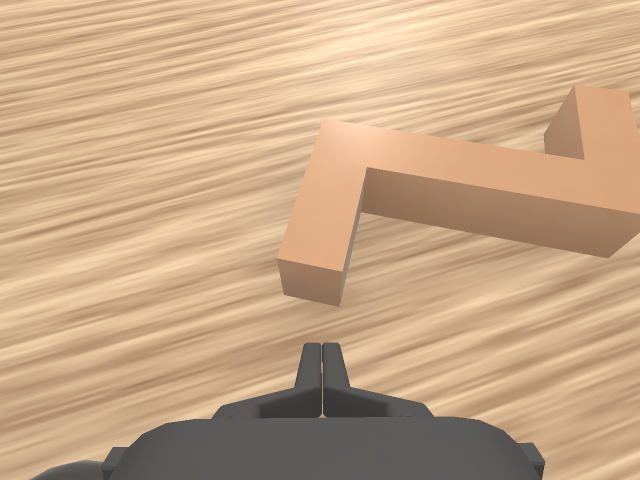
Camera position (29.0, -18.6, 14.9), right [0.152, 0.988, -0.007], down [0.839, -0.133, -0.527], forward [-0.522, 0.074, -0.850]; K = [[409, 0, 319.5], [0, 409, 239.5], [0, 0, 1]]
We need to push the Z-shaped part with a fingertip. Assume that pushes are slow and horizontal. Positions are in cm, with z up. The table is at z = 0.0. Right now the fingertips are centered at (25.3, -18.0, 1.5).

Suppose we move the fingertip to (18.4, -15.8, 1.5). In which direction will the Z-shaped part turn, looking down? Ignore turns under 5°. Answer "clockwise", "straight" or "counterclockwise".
clockwise

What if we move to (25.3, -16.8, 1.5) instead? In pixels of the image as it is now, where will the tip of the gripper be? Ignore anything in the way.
(359, 350)

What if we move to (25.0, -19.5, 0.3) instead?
(281, 365)

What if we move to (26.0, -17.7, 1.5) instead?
(335, 379)

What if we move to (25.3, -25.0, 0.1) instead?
(122, 399)
